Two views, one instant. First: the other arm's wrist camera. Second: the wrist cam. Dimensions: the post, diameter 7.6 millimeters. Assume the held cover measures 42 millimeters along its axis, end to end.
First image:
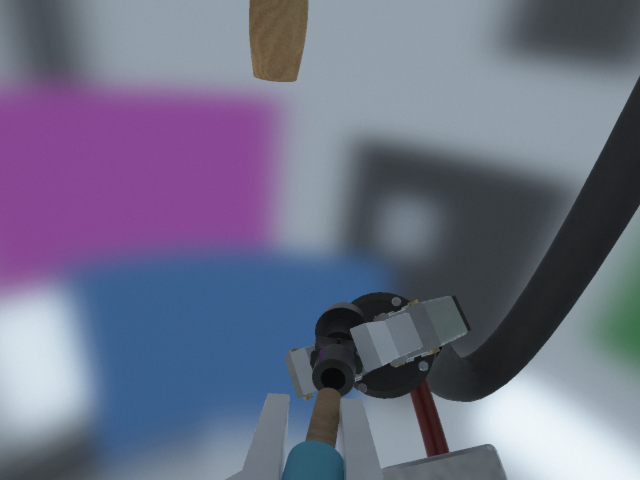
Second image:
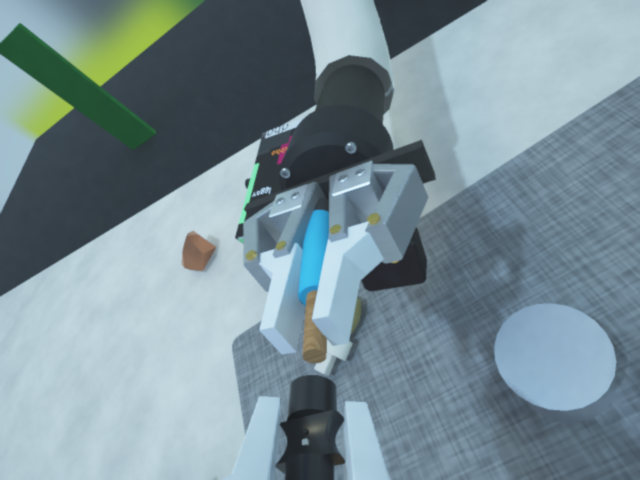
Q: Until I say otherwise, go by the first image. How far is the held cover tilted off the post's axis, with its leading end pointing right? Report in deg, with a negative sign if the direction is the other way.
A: 0
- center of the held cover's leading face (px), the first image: (333, 379)
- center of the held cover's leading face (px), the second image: (313, 387)
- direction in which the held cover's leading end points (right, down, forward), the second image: [0.03, -0.62, 0.79]
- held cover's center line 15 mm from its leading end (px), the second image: (311, 439)
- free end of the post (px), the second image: (314, 356)
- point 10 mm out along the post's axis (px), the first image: (332, 380)
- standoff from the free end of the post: 11 mm
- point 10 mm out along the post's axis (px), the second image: (313, 385)
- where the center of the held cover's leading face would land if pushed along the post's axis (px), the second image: (314, 356)
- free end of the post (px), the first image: (329, 399)
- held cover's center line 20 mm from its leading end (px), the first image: (339, 348)
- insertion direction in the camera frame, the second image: [0.03, -0.62, 0.79]
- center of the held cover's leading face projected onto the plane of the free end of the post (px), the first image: (329, 399)
